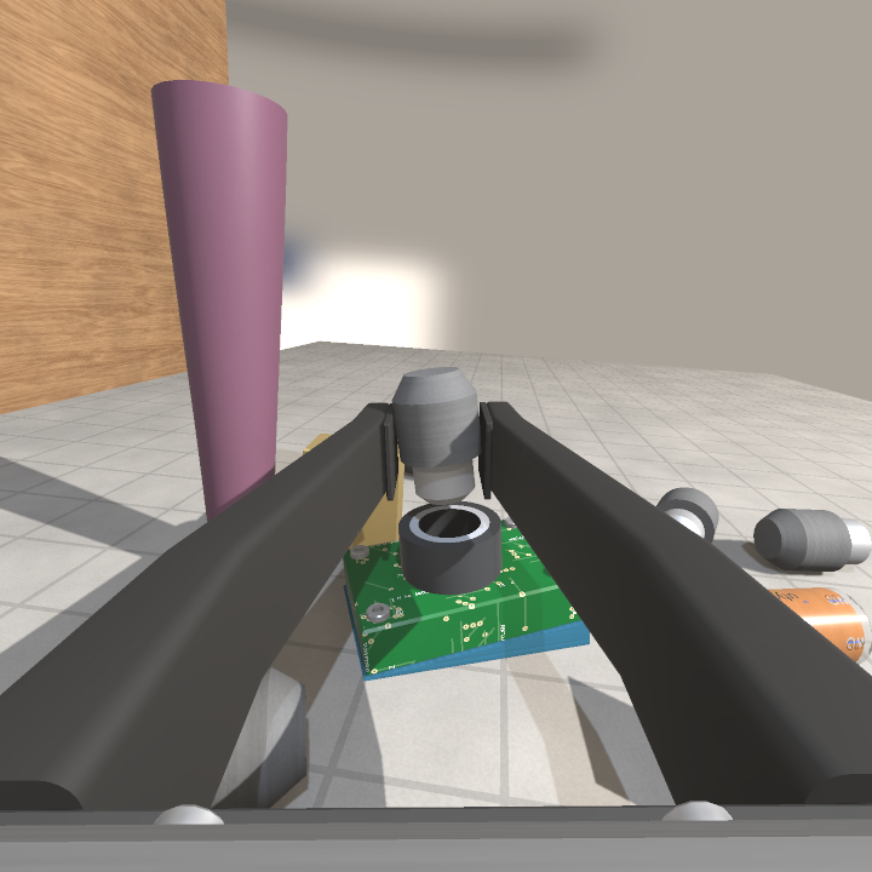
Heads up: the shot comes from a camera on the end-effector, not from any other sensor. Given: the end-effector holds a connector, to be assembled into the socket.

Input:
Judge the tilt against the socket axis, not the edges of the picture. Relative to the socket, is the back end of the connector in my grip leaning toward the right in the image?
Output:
No

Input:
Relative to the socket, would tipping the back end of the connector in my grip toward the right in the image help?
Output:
Yes

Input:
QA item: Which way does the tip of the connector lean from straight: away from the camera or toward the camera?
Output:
The tip leans 3° toward the camera.

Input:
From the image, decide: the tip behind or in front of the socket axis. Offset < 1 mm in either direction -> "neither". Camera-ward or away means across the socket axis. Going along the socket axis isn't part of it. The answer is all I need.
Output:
behind

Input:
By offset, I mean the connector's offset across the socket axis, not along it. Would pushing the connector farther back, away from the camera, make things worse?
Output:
Yes
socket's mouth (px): (449, 522)
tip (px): (446, 496)
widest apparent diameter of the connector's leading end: 42 px
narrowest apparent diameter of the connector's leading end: 16 px
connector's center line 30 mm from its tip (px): (435, 402)
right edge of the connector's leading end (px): (467, 494)
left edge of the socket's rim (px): (418, 524)
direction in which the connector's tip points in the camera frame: [0.12, 0.96, 0.25]
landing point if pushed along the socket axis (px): (447, 518)
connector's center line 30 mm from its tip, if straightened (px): (441, 402)
